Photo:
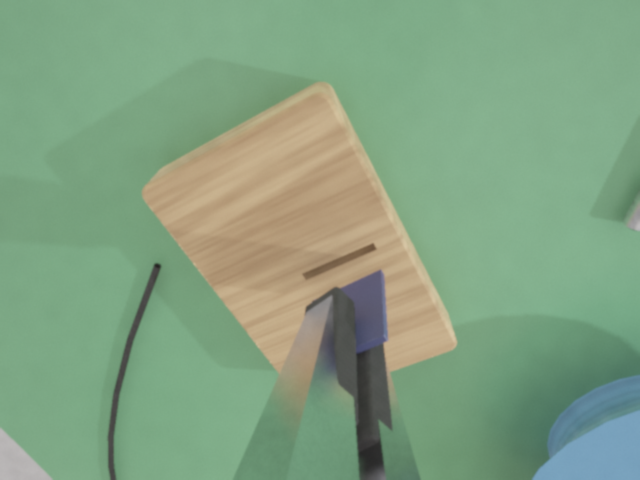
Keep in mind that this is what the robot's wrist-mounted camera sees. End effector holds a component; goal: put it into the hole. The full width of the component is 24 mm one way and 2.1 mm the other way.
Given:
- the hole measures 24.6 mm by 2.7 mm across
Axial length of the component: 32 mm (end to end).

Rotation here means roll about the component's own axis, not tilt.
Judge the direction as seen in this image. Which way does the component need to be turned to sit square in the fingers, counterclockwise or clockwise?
Counterclockwise
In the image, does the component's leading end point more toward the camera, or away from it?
Away
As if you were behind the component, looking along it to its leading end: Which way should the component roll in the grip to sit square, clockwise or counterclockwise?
Counterclockwise
